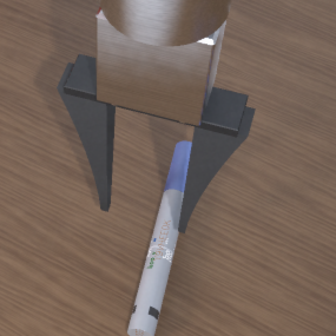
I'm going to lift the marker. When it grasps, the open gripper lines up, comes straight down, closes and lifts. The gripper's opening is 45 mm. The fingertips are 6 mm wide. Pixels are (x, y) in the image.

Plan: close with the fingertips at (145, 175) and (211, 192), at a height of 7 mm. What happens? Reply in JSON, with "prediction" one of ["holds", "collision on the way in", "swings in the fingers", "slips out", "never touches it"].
{"prediction": "holds"}
